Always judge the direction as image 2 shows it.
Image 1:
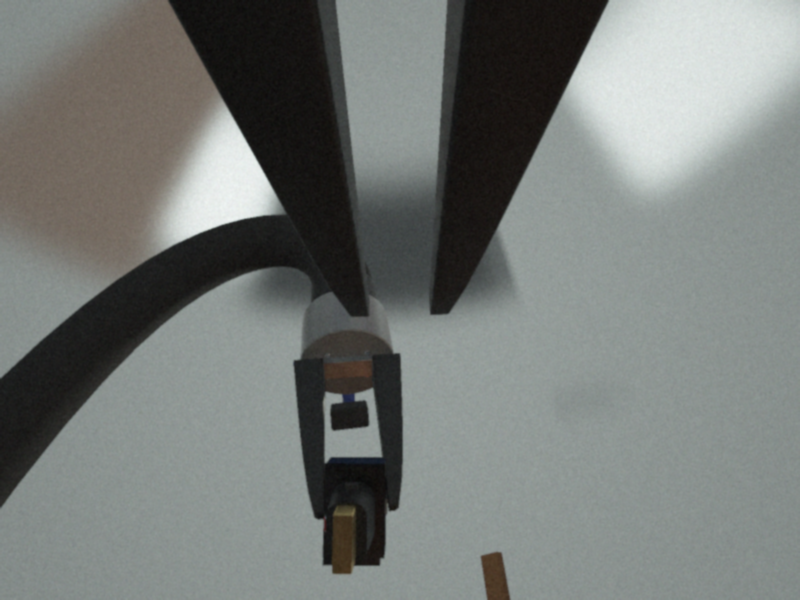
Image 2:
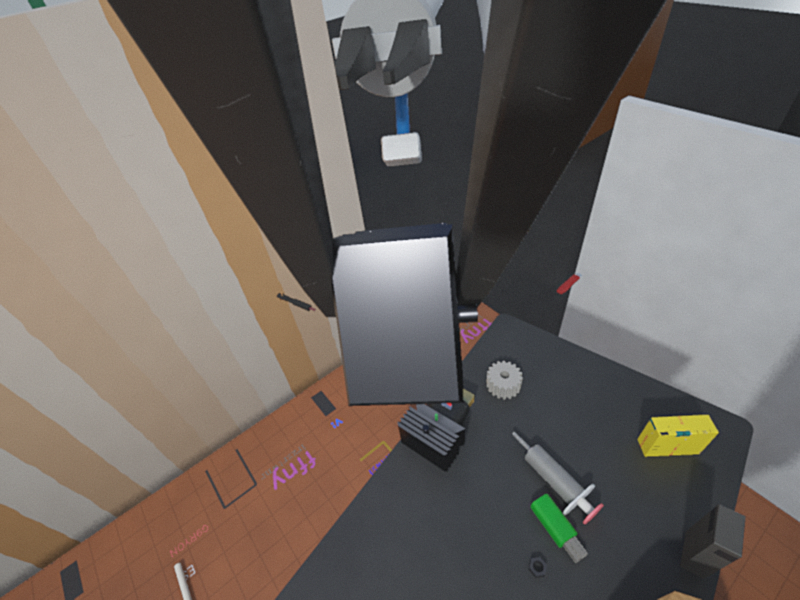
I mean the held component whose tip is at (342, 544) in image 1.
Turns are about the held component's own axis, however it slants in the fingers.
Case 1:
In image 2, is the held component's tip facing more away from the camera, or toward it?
away
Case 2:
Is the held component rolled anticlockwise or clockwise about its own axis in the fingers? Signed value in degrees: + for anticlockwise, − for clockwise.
4
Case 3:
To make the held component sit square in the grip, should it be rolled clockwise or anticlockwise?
clockwise
